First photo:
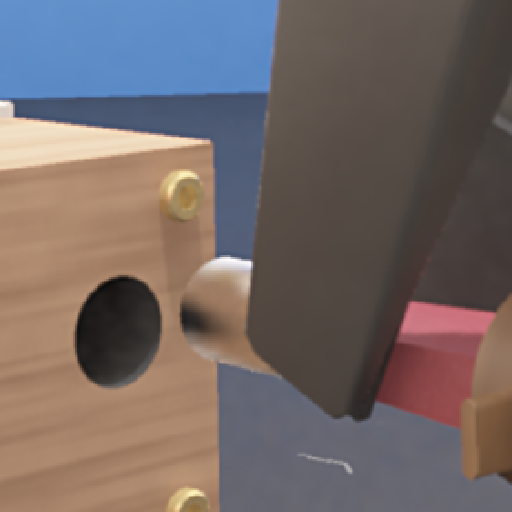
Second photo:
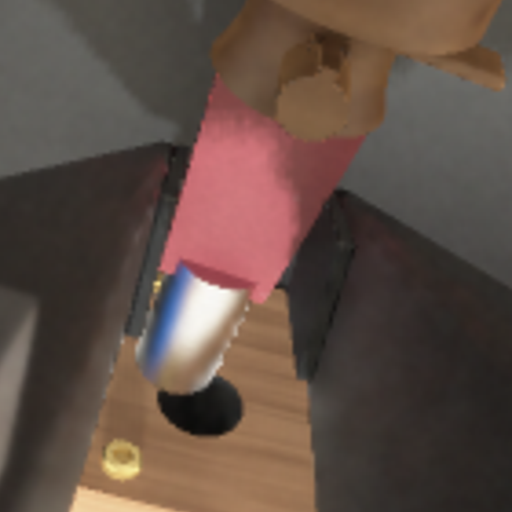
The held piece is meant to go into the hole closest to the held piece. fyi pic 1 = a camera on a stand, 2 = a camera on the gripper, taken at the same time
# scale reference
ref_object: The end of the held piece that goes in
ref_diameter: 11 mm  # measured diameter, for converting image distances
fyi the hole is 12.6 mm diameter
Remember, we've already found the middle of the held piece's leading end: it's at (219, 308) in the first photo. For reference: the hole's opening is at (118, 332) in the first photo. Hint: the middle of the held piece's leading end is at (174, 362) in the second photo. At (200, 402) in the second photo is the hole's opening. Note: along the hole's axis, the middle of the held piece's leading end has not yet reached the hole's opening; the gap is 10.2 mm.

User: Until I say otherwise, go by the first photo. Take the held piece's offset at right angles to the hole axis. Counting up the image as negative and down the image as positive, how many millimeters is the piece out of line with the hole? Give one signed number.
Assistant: -5 mm
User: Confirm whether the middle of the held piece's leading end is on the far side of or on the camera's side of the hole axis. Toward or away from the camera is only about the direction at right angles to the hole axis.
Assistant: Far side
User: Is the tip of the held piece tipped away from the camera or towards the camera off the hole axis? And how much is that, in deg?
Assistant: Away, 5°
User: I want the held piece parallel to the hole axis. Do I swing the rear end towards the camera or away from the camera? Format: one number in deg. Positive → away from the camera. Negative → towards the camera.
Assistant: 5
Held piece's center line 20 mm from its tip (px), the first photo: (344, 336)
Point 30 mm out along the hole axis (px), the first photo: (316, 380)
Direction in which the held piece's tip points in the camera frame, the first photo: [-0.61, -0.10, 0.79]
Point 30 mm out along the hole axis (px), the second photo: (253, 247)
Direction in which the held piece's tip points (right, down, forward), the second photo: [-0.28, 0.73, 0.62]
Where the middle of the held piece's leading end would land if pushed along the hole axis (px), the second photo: (159, 409)
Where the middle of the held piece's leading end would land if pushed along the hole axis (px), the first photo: (156, 295)
